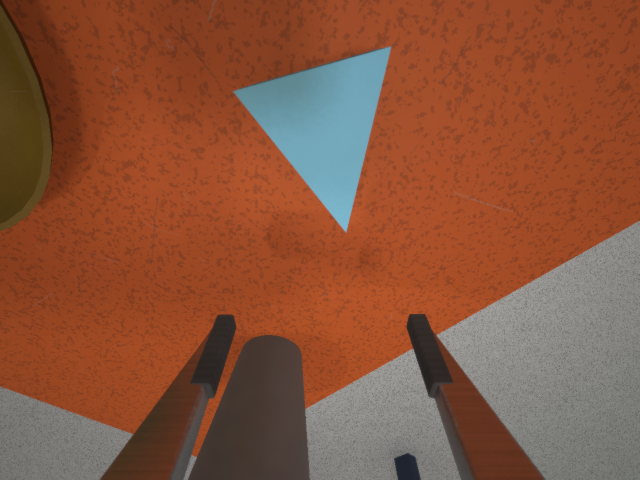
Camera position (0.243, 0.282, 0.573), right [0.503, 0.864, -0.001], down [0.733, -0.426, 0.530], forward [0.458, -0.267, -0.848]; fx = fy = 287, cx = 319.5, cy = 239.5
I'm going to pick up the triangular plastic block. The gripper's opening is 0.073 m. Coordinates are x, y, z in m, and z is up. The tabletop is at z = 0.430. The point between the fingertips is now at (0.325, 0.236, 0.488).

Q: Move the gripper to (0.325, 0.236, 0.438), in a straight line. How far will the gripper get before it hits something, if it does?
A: All the way
